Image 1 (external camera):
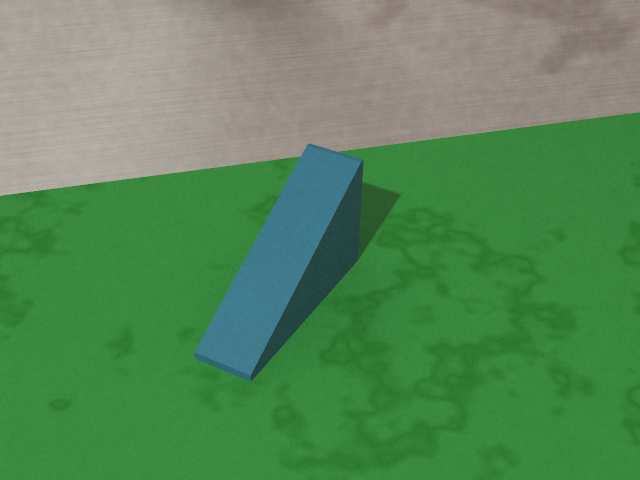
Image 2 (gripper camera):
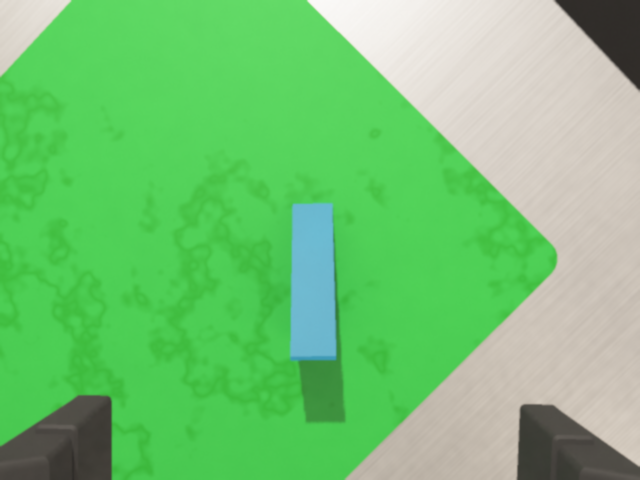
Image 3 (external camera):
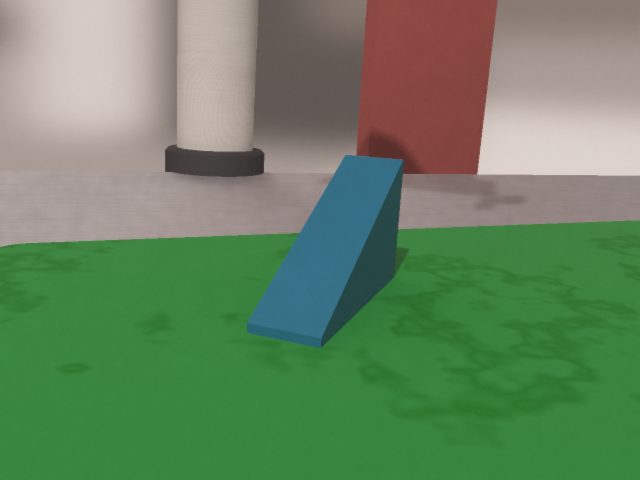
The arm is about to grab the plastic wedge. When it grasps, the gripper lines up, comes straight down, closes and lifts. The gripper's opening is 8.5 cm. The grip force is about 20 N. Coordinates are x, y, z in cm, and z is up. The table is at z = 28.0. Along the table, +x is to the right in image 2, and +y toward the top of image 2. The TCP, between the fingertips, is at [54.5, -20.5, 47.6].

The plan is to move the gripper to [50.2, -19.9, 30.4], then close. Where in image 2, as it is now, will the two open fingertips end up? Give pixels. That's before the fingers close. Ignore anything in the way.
[163, 294] and [316, 297]

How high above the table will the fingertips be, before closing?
2.4 cm

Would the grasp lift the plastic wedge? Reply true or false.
false

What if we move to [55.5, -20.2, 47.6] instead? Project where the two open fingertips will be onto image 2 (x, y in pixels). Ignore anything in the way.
[161, 440] and [567, 448]
